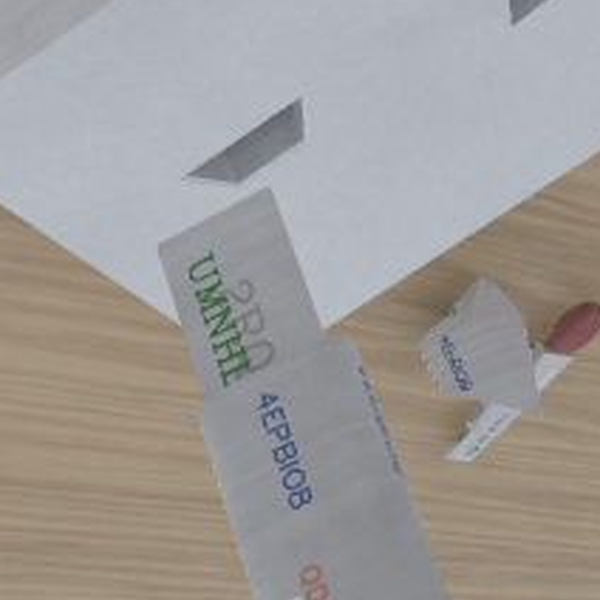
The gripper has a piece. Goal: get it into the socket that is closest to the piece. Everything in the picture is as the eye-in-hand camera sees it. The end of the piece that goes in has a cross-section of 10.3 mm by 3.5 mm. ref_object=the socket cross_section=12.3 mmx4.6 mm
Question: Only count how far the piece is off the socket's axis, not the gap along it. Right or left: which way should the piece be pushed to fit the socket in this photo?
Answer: It should be pushed to the right.
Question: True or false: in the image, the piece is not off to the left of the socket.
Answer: False
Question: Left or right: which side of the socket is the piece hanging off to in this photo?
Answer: left
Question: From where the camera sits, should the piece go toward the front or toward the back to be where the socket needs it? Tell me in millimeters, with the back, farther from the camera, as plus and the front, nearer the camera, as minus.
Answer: +7.1 mm
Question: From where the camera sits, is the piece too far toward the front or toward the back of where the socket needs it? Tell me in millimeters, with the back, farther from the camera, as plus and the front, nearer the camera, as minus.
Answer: -7.1 mm
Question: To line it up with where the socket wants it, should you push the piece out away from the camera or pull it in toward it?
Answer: Push out
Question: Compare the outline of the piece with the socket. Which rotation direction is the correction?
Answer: Counterclockwise
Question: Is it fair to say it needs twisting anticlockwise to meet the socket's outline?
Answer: Yes
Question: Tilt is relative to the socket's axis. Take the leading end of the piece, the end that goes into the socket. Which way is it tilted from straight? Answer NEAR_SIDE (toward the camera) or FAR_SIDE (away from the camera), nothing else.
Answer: NEAR_SIDE
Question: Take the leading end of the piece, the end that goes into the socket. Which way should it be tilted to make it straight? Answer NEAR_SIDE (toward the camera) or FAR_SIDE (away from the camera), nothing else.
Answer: FAR_SIDE
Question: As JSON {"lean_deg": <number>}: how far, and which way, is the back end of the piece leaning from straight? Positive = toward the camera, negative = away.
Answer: {"lean_deg": -8.2}
